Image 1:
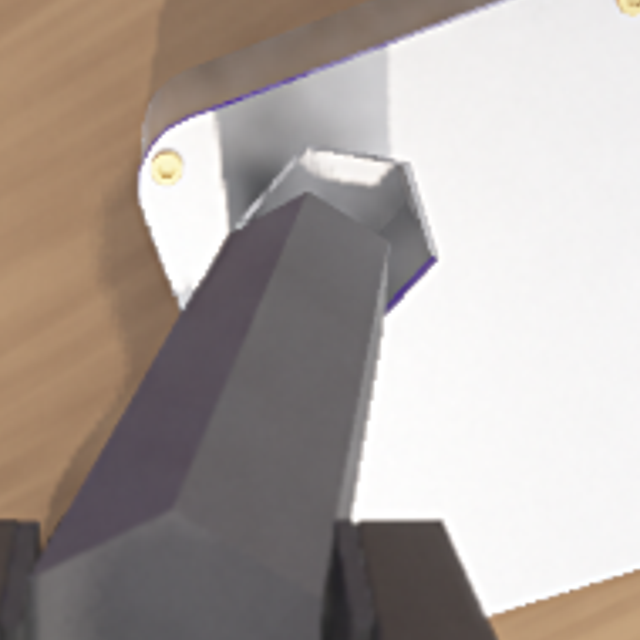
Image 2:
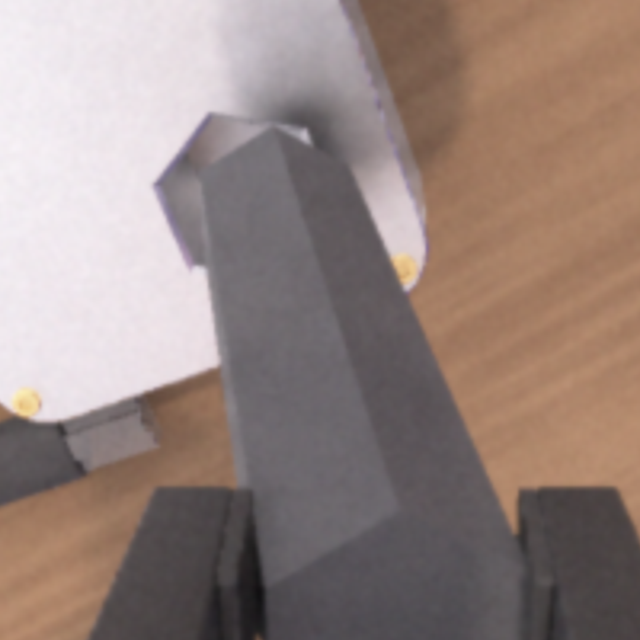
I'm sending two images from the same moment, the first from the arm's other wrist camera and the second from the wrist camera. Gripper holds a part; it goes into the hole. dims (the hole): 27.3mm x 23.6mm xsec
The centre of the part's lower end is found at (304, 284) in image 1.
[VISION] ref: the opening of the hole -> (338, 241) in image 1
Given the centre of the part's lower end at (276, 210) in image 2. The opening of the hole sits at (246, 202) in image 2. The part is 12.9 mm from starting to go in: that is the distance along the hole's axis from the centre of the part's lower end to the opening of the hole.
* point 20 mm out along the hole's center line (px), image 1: (350, 285)
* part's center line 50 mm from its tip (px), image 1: (264, 400)
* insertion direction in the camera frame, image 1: [0.01, -0.46, 0.89]
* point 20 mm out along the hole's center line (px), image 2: (235, 239)
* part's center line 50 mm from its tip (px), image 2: (313, 344)
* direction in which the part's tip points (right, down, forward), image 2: [-0.14, -0.50, 0.85]
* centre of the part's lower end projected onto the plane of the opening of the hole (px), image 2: (281, 188)
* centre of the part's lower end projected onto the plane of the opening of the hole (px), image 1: (299, 256)

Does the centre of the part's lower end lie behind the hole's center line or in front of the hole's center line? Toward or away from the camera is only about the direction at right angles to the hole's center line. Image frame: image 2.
in front

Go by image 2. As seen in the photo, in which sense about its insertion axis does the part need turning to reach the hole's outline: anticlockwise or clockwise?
anticlockwise

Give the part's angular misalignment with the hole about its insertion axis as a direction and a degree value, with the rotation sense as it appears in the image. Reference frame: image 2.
clockwise 20 deg

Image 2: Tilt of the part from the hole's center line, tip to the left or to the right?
left

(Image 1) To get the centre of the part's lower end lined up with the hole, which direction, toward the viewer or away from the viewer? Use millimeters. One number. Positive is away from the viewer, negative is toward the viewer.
-1

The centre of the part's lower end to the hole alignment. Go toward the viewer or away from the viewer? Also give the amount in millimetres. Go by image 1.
toward, 1 mm
